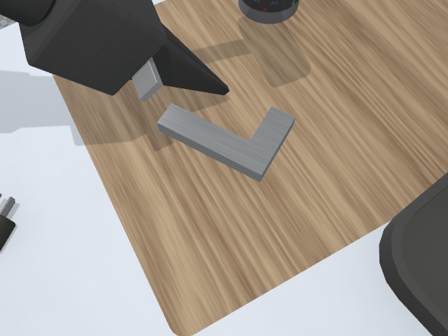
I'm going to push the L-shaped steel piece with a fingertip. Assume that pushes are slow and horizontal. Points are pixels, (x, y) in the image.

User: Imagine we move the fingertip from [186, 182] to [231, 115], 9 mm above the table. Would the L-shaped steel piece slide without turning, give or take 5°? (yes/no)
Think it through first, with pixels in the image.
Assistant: In the image, it goes mostly up.
The center of mass is at [230, 139].
The push's line passes left of the center of mass.
Pushing up, left of the center of mass, turns it clockwise.
Answer: no
